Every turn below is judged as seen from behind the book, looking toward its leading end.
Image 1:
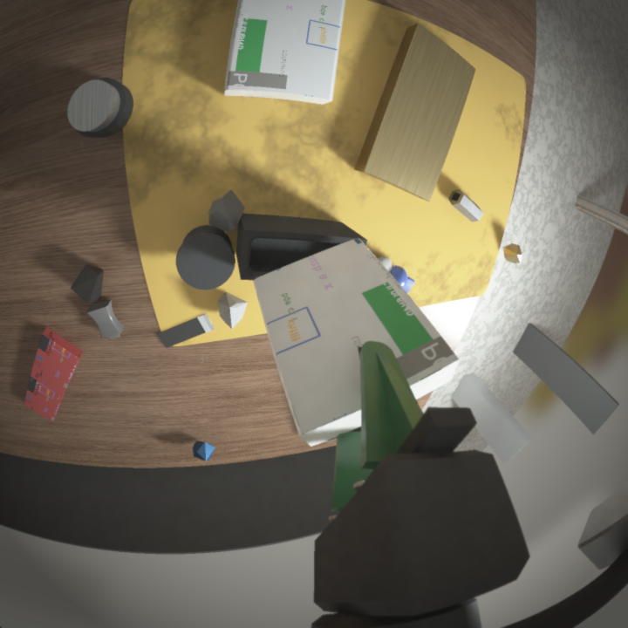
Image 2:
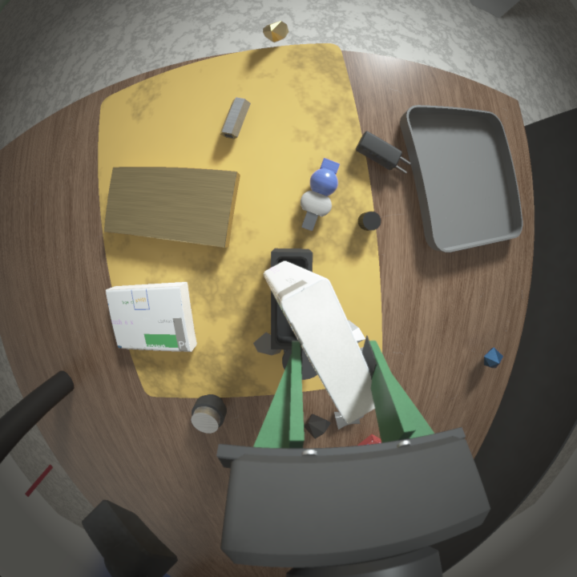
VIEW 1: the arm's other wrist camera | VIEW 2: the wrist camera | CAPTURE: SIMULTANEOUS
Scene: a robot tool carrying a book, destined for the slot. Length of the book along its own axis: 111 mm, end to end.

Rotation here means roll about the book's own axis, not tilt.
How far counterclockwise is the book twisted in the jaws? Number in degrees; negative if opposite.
28
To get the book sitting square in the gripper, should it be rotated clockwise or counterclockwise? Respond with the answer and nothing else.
Clockwise
